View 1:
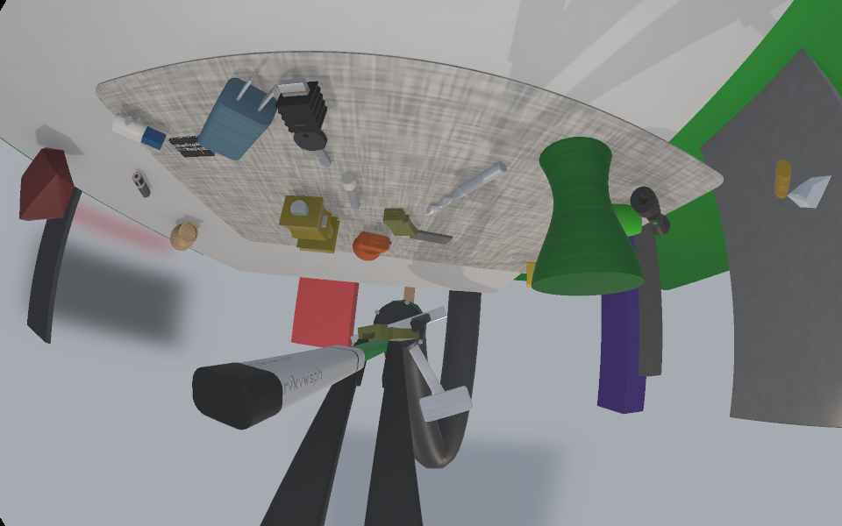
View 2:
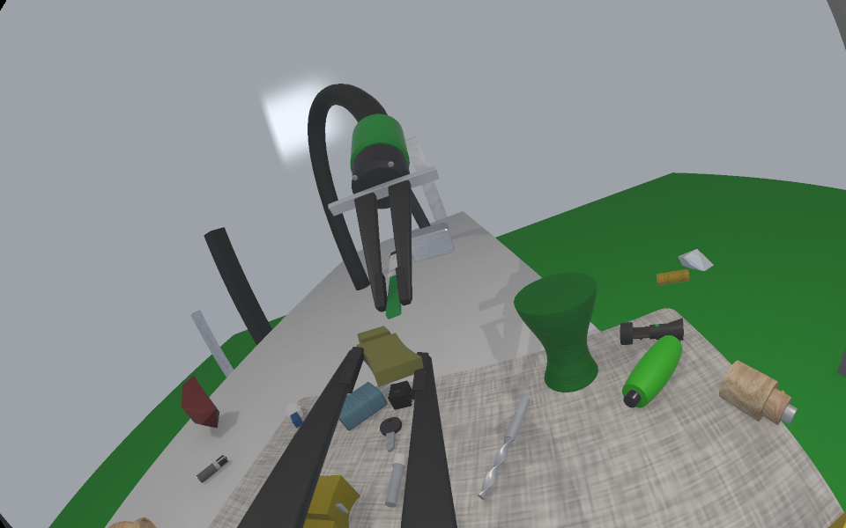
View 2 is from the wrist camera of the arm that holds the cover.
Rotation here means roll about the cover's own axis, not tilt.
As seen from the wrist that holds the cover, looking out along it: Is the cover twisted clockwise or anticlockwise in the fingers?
anticlockwise

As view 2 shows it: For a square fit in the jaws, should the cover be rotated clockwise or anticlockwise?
clockwise

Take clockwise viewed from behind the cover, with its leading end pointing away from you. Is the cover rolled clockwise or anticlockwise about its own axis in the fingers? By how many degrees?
anticlockwise, 13°
